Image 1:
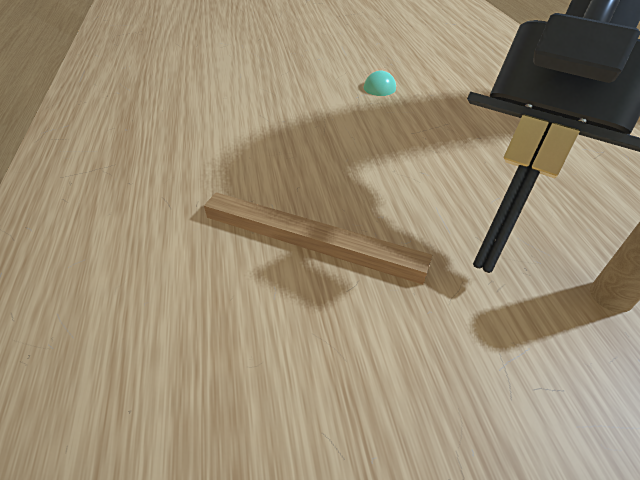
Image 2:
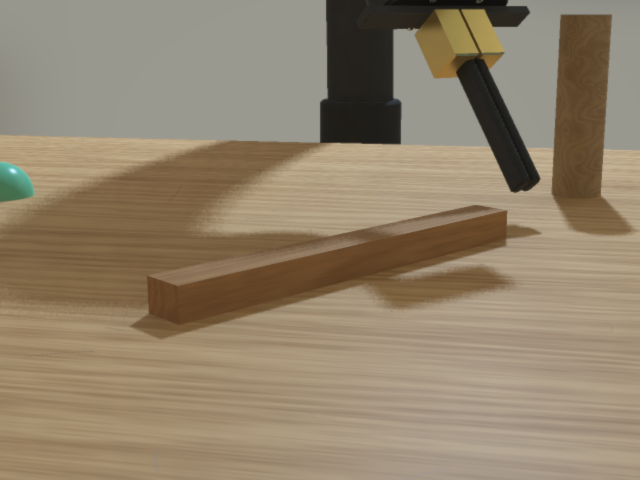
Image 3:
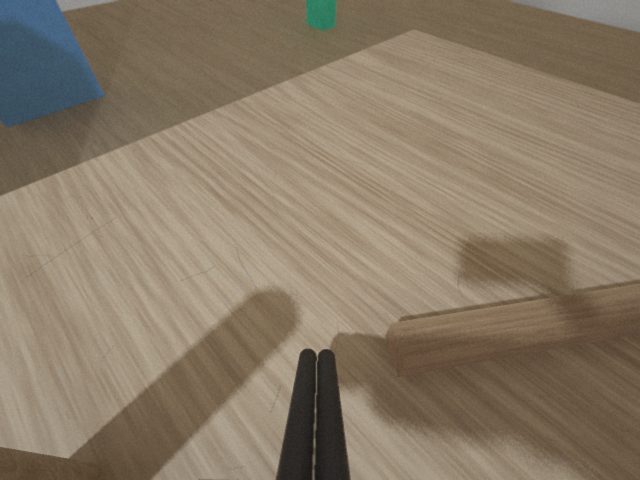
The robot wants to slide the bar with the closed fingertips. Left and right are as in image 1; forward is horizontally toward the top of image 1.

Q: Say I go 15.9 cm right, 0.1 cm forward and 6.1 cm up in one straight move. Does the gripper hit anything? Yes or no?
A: Yes
